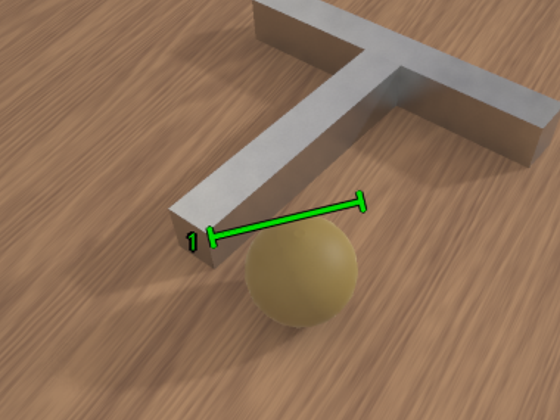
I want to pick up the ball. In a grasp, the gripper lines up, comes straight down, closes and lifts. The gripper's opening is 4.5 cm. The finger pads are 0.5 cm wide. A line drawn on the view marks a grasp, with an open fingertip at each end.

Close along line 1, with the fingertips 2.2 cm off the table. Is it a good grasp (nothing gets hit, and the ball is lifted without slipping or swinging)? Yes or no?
No
